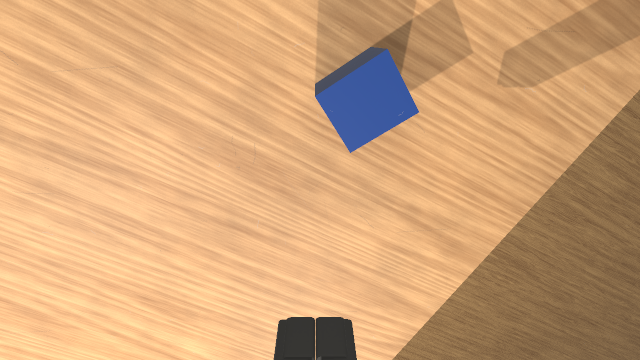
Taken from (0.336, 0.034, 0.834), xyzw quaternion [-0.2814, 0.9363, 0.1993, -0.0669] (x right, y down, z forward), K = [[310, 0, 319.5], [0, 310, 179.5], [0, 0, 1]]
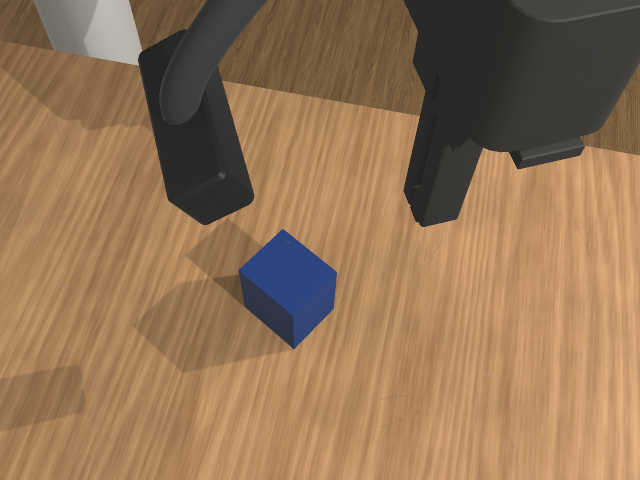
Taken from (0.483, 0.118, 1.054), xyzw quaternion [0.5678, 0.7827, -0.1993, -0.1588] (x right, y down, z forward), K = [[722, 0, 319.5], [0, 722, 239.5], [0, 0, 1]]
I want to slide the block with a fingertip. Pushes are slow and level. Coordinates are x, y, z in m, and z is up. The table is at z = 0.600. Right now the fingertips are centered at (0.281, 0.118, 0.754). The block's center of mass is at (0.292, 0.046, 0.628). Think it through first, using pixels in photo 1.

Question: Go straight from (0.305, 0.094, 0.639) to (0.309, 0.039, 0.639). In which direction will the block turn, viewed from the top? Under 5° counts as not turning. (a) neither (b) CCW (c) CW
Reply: Center of mass: (361, 96)
Path: (305, 150) to (347, 74)
Looking along the push, its line passes 0.016 m left of the center of mass.
Pushing on the left turns it clockwise.
Answer: c
